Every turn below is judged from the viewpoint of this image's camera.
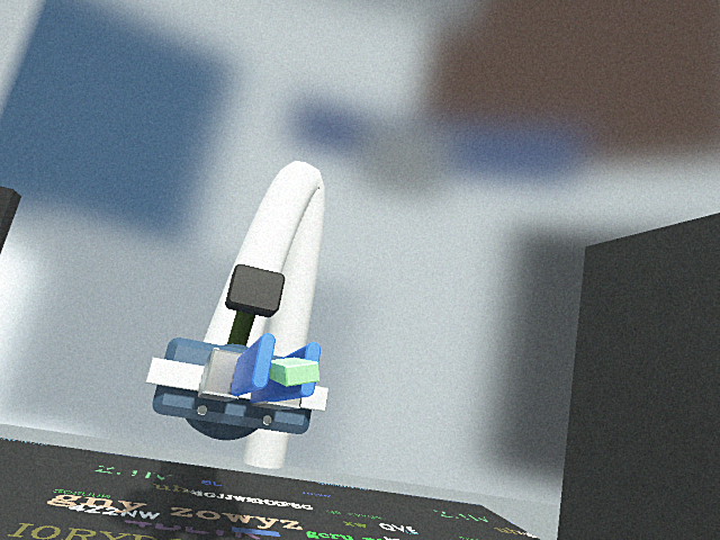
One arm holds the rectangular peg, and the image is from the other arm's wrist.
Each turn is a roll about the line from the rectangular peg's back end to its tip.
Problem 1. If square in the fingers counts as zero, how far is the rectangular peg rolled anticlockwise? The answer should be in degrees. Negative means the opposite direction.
17.2
